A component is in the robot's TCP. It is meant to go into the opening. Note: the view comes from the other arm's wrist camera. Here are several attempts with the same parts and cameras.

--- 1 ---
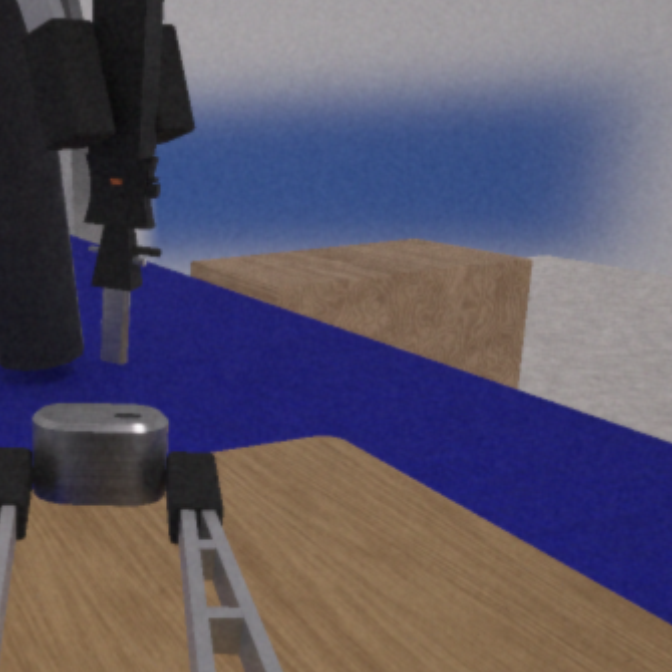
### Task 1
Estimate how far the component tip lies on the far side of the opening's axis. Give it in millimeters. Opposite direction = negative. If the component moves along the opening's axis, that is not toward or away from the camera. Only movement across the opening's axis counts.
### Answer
0.9
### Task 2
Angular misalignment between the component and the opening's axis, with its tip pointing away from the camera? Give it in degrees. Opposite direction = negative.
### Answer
3
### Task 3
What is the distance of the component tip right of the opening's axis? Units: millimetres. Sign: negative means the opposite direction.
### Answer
-3.1
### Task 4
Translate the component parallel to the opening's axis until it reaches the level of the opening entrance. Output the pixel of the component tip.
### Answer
(112, 413)

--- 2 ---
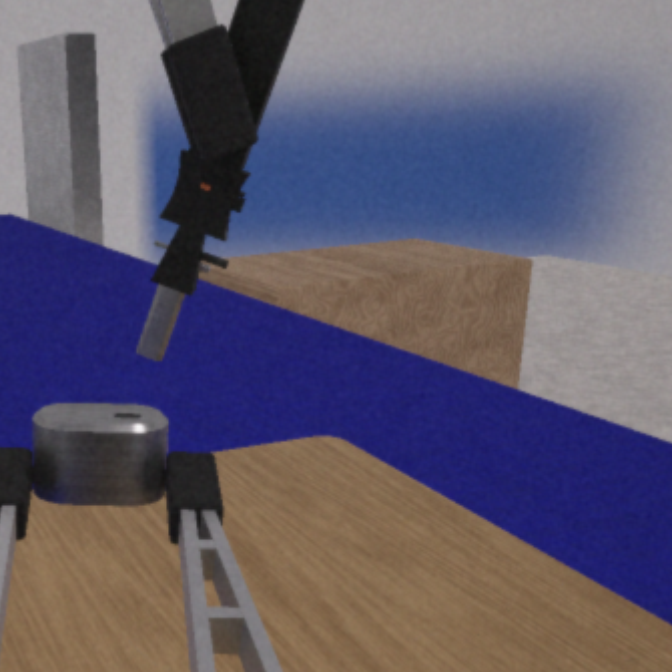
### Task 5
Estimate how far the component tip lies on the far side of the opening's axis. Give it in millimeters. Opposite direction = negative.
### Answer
2.1
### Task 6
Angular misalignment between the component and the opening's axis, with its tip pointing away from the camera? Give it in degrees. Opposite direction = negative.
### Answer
5
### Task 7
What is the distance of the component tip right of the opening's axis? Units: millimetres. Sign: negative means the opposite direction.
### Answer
3.8
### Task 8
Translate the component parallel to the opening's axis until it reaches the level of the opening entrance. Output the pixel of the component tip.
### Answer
(146, 413)

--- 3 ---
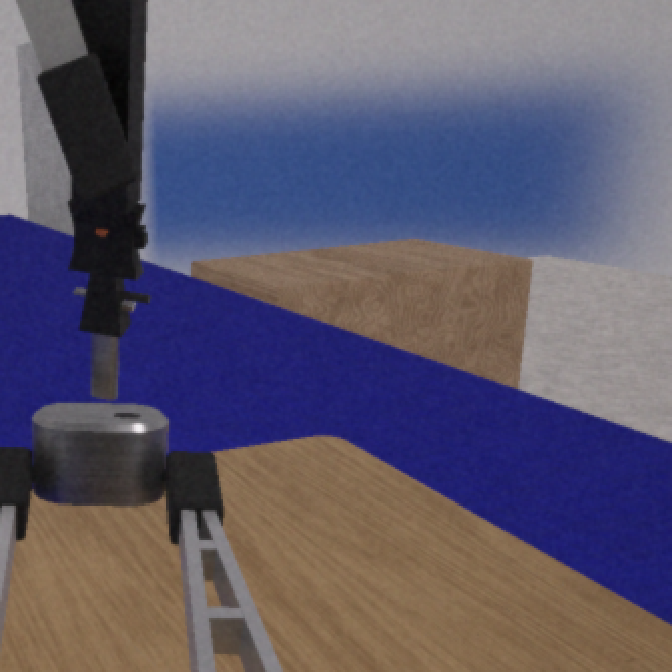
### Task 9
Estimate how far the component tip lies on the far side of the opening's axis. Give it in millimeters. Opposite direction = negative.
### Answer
-3.3
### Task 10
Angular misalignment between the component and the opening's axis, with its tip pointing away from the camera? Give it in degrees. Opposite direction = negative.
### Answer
15
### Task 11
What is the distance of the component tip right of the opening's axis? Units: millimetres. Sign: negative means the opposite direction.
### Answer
-4.7
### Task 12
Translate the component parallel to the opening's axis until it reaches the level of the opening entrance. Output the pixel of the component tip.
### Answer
(103, 420)

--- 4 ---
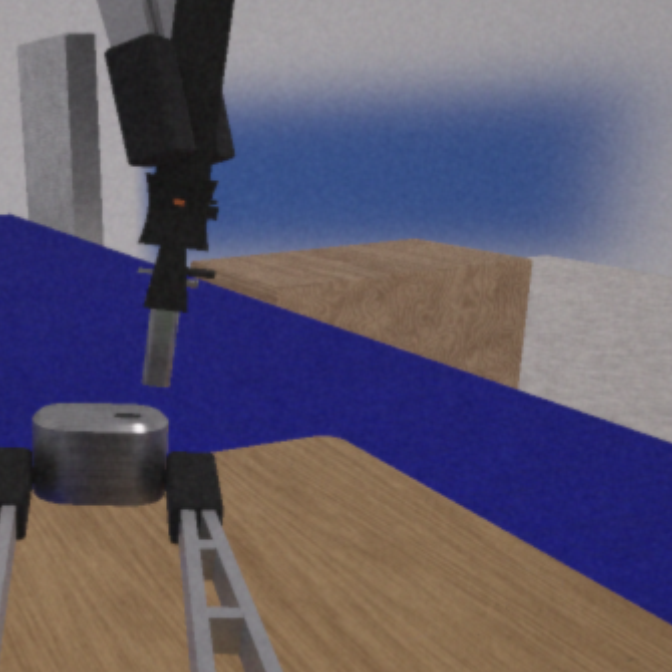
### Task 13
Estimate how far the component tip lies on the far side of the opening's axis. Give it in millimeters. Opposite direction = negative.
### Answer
-3.9
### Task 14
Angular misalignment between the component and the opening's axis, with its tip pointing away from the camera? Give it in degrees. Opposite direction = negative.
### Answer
-3
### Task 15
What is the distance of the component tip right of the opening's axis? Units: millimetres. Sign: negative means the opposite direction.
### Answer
5.3
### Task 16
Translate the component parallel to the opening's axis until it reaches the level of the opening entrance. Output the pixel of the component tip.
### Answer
(153, 422)

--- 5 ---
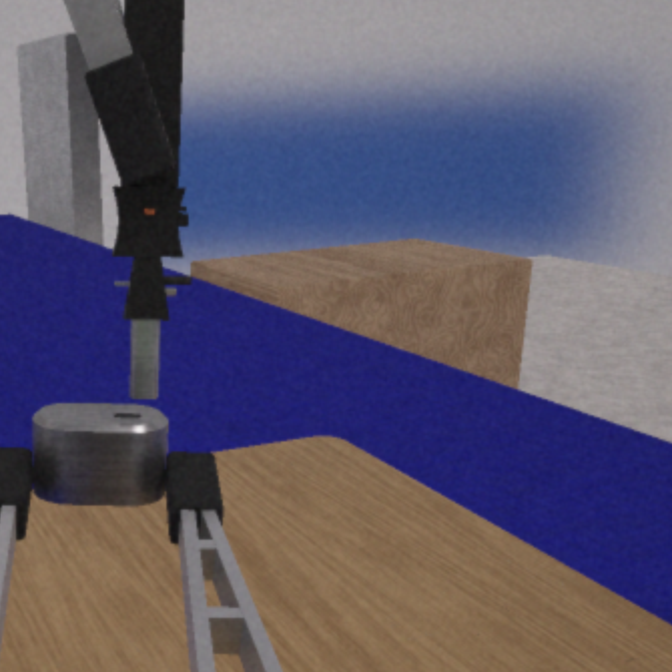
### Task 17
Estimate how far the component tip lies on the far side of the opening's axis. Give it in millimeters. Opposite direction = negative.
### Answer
-6.7
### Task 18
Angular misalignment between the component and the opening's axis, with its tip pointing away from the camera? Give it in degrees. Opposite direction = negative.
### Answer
-8
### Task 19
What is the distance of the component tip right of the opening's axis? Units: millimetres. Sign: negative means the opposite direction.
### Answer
3.0
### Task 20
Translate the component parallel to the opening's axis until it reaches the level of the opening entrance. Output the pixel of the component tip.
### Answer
(142, 427)

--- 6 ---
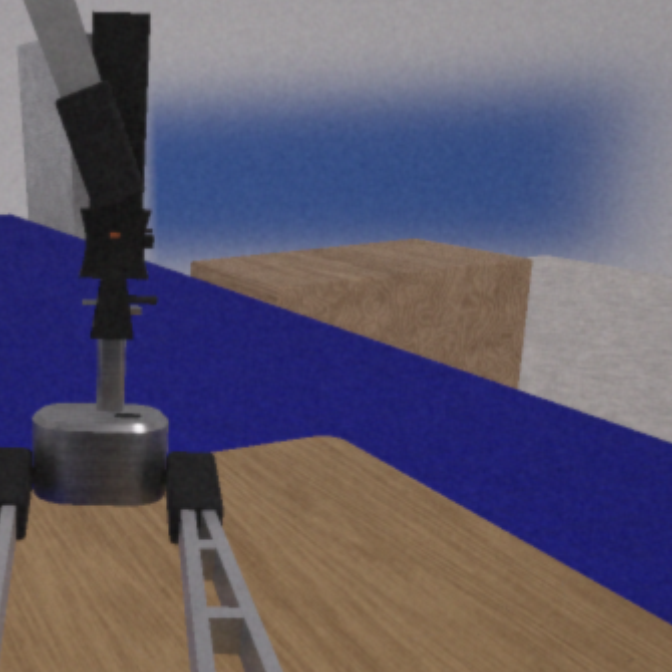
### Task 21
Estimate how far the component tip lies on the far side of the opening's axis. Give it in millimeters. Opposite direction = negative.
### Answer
-0.6
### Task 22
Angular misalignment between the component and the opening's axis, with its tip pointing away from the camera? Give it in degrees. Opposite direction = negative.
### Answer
0
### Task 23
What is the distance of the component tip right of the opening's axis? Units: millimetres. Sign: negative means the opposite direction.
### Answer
-3.6
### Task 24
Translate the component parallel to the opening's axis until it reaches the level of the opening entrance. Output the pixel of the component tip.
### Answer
(109, 416)

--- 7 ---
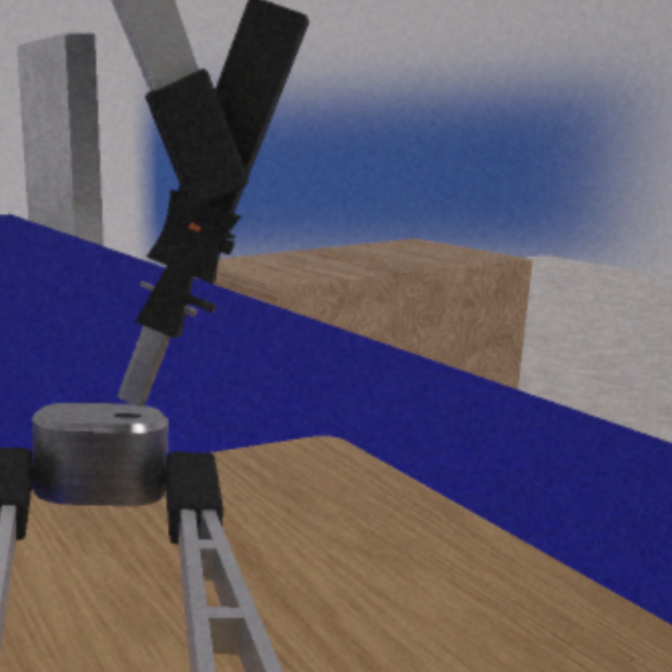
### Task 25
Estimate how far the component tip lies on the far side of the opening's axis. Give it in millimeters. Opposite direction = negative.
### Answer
-8.1
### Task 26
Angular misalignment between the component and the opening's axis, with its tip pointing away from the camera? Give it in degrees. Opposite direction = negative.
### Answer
0
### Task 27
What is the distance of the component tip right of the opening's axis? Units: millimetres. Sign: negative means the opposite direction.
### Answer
0.5
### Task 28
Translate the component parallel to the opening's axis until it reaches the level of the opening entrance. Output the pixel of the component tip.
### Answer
(129, 428)

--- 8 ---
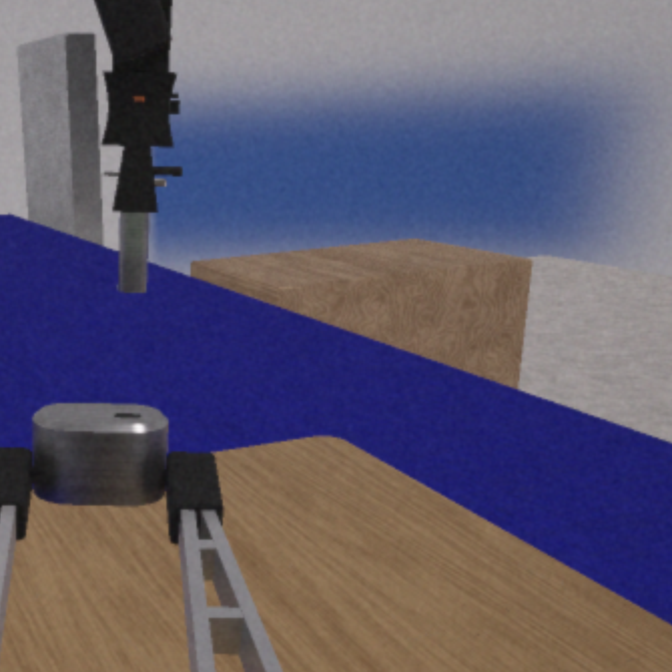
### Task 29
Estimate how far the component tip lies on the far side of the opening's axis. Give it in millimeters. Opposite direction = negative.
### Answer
0.0
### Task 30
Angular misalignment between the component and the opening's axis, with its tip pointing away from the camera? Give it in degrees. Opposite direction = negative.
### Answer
0
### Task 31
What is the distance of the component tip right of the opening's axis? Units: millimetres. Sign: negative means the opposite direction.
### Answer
0.0
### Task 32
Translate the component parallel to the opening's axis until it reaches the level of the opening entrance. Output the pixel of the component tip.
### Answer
(127, 415)
